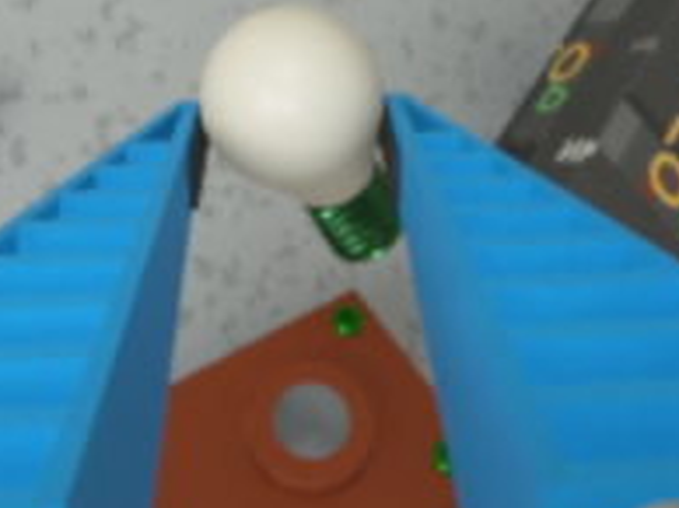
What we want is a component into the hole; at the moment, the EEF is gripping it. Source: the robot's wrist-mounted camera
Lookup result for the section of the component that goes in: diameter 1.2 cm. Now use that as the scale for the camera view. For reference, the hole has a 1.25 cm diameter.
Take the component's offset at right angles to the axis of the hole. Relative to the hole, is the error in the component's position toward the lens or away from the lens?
Away from the lens
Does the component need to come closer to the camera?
Yes.
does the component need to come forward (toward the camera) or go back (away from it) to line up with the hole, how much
forward, 5 mm
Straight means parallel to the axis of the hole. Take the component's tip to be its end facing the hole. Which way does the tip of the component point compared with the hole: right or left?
Right
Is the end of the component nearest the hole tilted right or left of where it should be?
right
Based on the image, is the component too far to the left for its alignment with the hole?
No
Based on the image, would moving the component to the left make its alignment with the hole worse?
No
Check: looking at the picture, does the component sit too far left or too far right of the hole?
Too far right
